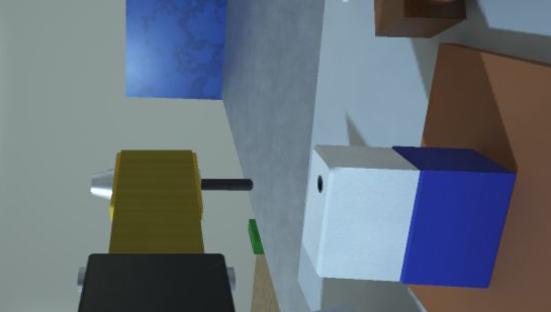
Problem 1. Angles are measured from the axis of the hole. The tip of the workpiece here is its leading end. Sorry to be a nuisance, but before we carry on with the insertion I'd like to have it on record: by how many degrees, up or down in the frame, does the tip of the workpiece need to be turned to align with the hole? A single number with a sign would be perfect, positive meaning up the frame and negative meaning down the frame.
-2.3°
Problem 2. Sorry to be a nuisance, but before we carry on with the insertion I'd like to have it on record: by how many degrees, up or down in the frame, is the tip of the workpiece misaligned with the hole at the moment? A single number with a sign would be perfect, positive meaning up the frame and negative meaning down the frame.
+2.3°
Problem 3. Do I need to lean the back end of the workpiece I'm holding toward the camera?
No.
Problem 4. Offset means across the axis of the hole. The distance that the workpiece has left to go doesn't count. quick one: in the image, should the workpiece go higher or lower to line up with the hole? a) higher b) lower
a
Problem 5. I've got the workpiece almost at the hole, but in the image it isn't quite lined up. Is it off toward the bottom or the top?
bottom
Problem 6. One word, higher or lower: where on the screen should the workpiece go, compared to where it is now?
higher
